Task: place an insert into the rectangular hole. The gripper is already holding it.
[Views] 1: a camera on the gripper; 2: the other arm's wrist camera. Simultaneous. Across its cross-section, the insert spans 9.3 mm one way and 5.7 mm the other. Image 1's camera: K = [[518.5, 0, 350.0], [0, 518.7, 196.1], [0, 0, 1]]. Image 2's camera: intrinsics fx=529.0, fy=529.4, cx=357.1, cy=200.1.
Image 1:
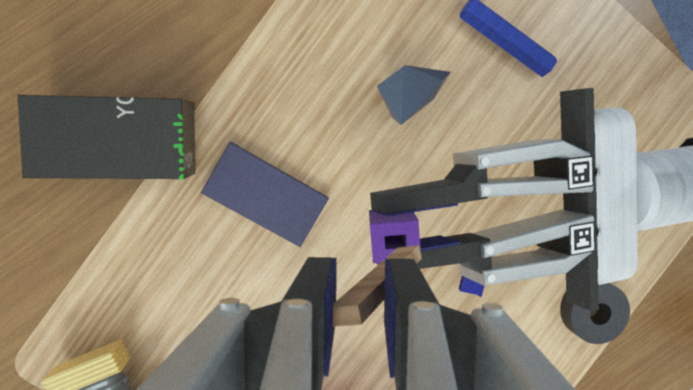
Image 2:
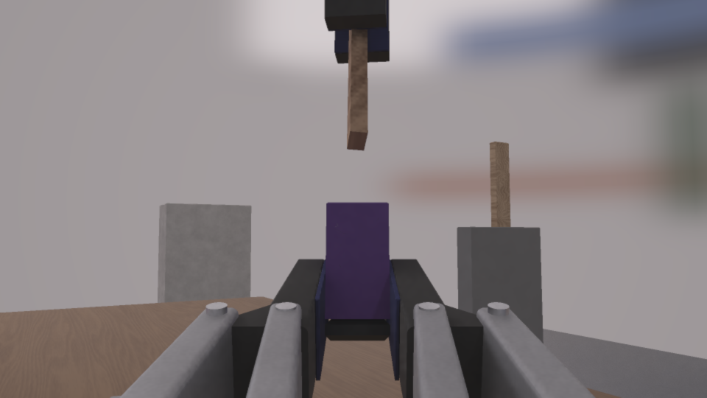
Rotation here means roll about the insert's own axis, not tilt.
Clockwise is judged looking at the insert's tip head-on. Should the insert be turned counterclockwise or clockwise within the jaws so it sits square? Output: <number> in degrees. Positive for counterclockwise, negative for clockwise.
+13
